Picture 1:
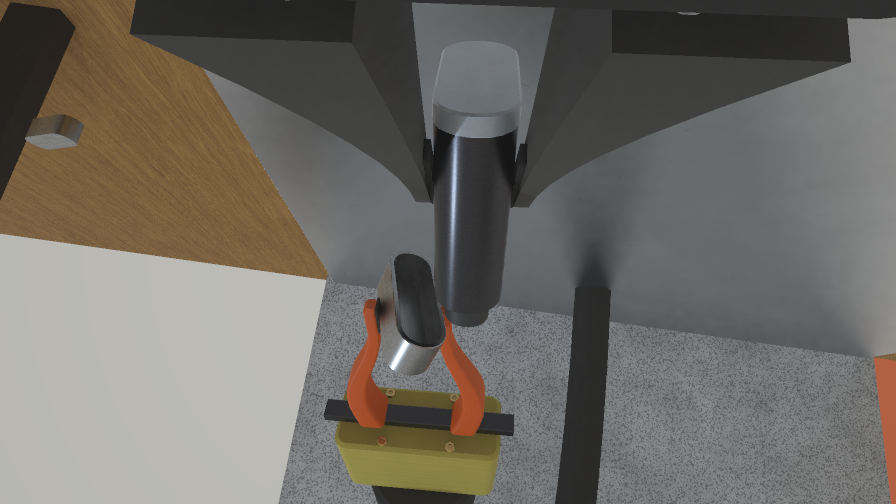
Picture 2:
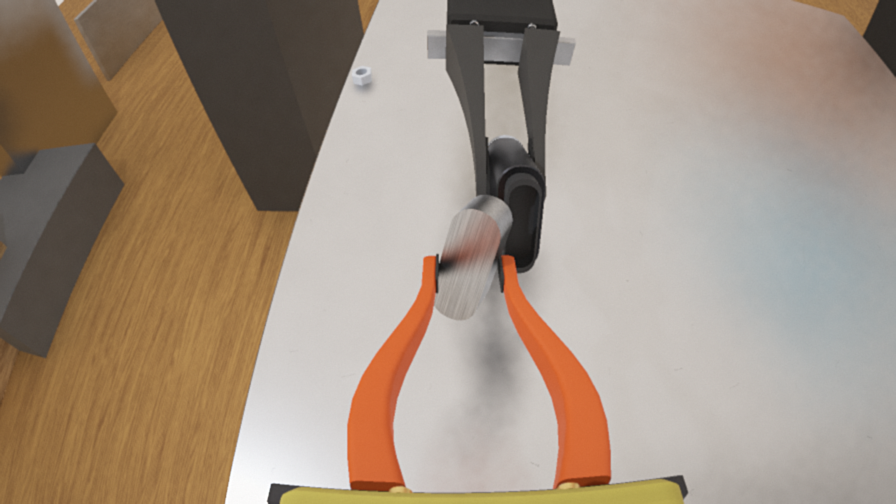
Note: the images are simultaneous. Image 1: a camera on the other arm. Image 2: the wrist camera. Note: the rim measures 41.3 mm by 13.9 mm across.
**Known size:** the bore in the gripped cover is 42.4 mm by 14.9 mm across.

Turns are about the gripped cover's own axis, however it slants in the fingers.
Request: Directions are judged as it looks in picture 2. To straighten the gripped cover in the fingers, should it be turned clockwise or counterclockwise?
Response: Counterclockwise
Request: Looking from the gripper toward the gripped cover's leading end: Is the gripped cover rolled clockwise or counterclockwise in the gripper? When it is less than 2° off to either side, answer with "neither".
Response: Clockwise
